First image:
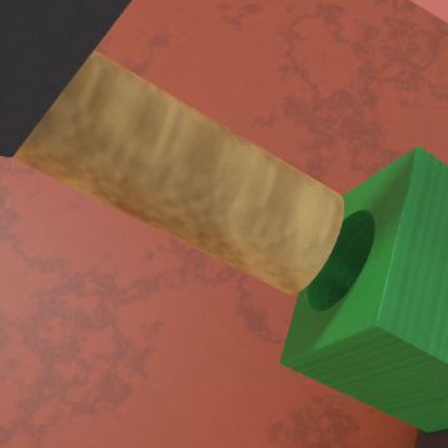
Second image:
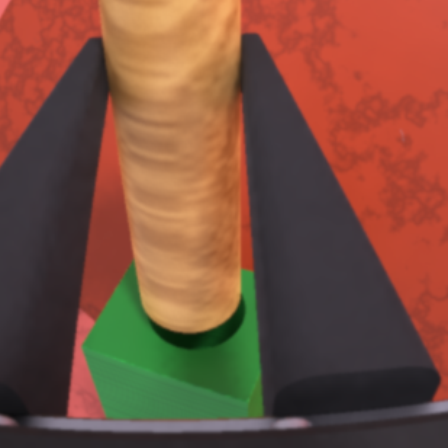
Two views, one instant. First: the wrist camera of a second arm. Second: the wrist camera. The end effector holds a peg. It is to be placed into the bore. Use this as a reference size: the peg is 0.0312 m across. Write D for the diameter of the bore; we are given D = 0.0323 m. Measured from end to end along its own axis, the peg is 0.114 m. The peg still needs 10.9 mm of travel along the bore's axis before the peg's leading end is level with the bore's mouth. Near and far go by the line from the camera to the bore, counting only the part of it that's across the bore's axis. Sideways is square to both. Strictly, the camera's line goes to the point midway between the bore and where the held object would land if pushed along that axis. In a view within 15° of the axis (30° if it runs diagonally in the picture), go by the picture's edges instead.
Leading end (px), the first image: (311, 243)
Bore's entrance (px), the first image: (339, 260)
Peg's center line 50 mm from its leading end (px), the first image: (147, 154)
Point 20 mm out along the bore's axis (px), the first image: (282, 228)
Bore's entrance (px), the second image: (196, 308)
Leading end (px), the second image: (190, 292)
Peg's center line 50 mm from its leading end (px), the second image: (181, 174)
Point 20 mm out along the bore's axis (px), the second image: (193, 271)
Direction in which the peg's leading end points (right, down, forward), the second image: [0.01, 0.84, 0.54]
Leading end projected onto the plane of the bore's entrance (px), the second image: (192, 311)
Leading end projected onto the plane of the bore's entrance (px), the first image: (342, 261)
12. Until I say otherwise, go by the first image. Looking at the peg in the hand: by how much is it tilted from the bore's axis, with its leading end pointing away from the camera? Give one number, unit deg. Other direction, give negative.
-1
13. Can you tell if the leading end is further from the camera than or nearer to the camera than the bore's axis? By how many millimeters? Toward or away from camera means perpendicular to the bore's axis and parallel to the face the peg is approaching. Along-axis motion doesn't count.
Nearer, 2 mm
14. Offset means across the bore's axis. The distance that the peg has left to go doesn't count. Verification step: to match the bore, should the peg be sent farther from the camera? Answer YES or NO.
YES
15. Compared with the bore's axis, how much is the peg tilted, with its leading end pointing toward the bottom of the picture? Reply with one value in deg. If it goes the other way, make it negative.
-1
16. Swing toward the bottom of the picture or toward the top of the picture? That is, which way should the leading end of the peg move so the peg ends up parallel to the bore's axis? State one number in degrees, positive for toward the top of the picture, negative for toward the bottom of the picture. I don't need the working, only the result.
-1
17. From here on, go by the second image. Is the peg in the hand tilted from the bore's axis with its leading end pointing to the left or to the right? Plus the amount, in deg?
0 degrees
